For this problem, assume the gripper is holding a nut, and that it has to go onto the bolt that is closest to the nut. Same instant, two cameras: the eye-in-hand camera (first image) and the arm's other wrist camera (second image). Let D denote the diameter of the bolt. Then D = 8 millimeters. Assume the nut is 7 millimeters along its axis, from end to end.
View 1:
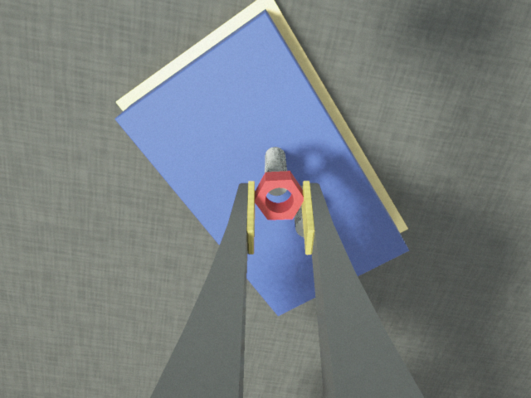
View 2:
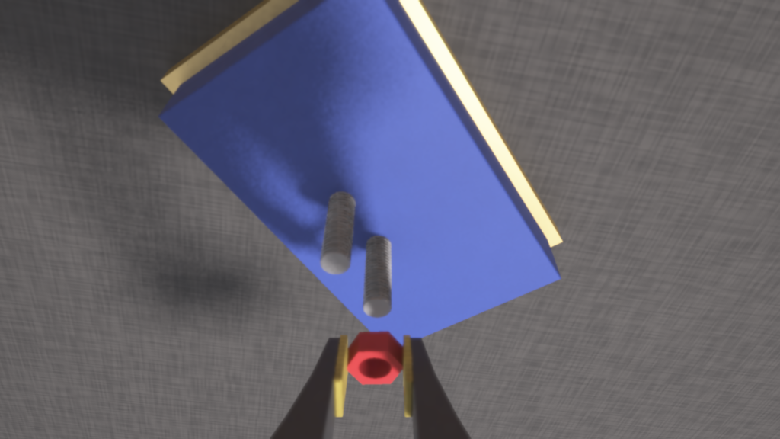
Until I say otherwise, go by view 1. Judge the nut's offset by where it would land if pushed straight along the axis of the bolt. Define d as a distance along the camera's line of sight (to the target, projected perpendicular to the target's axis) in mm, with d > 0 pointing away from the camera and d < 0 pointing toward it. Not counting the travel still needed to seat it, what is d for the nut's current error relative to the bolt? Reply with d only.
-3
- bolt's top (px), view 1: [276, 185]
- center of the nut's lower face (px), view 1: [278, 190]
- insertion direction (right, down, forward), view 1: [0.00, -0.45, 0.89]
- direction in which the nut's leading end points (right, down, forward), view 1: [-0.01, -0.45, 0.89]
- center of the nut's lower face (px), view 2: [375, 347]
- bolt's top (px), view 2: [377, 308]
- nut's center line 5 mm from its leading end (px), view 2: [375, 362]
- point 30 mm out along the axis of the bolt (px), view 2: [374, 403]
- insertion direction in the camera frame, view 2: [0.00, -0.61, 0.80]
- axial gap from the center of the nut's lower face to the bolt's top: 11 mm
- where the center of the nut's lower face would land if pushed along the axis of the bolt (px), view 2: [376, 317]
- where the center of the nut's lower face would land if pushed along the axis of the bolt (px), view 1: [277, 176]
